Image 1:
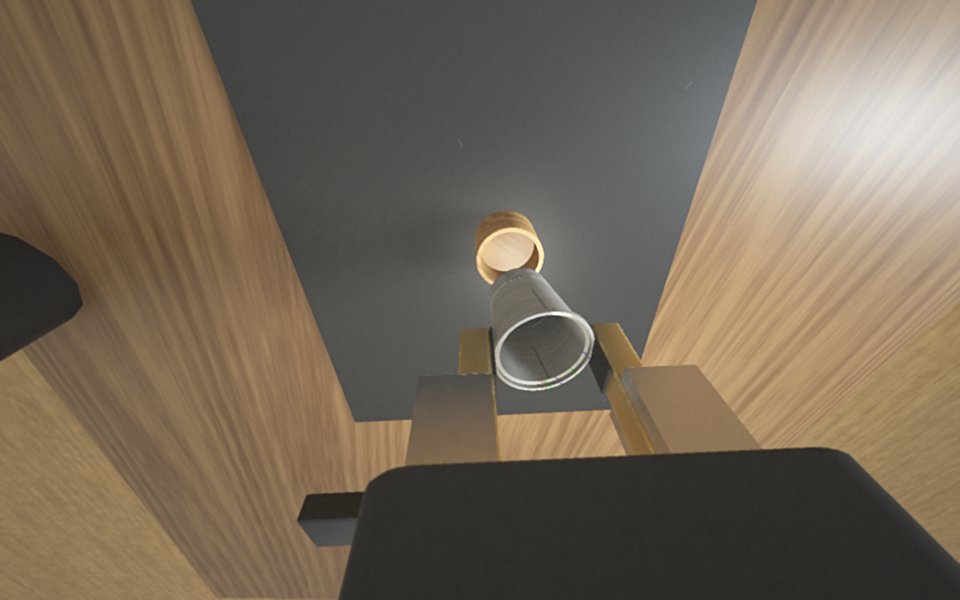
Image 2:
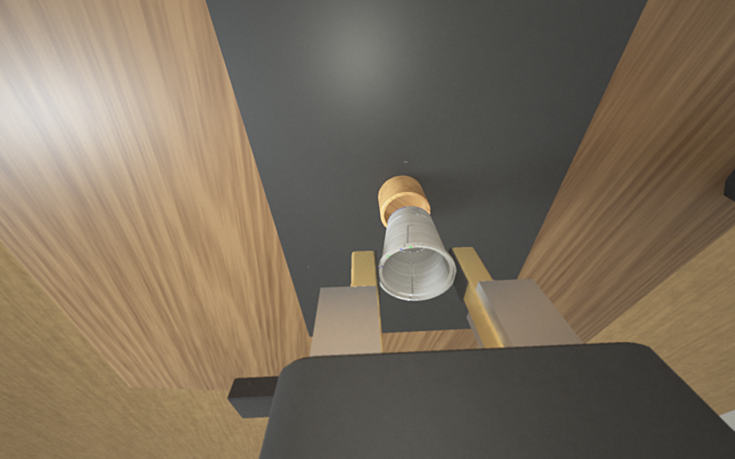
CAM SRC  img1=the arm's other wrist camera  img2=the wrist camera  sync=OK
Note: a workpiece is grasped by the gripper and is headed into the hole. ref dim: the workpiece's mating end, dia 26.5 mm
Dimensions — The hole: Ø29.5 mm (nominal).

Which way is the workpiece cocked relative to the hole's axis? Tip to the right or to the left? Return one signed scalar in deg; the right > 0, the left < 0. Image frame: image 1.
-6
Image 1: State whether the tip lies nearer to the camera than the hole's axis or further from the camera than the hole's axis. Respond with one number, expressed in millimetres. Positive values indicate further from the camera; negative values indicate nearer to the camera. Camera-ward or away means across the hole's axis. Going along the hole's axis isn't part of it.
6.4
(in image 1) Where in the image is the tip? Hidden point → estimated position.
(517, 293)
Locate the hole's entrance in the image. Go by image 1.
(509, 260)
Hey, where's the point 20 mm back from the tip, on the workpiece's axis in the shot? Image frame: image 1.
(529, 319)
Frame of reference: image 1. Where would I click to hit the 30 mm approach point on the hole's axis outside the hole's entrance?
(517, 291)
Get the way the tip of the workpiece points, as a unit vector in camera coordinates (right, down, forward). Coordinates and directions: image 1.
[-0.13, -0.54, 0.83]
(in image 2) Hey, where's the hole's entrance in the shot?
(405, 214)
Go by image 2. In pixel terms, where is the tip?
(409, 225)
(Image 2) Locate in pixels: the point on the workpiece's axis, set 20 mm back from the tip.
(412, 247)
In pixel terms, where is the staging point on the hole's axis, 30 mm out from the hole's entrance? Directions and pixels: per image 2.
(413, 242)
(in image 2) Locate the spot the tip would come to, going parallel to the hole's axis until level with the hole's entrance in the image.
(404, 206)
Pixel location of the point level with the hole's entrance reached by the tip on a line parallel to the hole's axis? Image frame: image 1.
(512, 271)
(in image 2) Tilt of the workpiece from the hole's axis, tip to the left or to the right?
right
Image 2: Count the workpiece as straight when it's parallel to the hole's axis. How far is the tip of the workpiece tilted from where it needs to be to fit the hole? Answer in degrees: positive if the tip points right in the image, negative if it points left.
+5°
